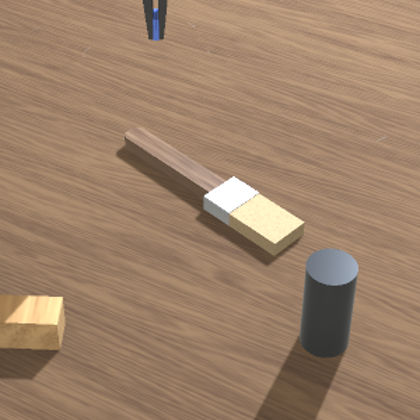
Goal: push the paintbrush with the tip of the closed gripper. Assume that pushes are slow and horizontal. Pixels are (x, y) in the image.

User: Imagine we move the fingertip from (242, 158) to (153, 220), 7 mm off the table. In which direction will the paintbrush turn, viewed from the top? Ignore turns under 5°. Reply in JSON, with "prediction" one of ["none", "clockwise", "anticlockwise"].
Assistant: {"prediction": "anticlockwise"}
